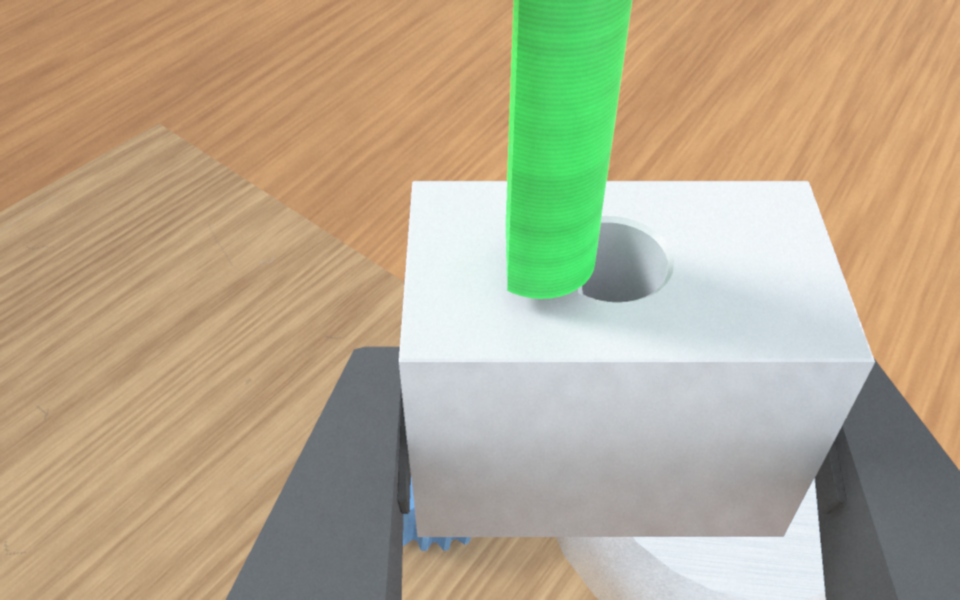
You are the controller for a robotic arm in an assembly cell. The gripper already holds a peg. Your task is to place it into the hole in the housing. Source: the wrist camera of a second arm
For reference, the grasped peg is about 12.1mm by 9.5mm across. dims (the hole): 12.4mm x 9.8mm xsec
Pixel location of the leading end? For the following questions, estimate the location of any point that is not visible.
(538, 257)
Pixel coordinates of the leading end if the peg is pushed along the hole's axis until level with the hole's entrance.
(537, 271)
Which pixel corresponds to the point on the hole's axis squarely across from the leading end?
(614, 243)
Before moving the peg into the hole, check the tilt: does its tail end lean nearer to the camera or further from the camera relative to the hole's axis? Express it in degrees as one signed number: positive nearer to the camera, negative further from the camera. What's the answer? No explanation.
0
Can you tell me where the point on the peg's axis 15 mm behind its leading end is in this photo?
(546, 145)
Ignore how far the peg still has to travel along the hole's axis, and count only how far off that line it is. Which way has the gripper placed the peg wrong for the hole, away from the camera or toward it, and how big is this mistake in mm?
Toward the camera, 3.3 mm.
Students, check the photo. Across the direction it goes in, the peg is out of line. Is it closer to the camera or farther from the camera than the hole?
Closer
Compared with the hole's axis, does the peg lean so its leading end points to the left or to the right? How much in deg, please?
0 deg
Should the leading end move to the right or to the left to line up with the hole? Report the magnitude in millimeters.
7.9 mm right
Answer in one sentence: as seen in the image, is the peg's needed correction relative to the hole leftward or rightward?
Its needed correction is rightward.
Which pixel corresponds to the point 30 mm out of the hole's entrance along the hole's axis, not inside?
(650, 10)
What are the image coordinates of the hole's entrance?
(612, 257)
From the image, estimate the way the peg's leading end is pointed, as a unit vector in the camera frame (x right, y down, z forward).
[-0.01, 0.67, 0.74]
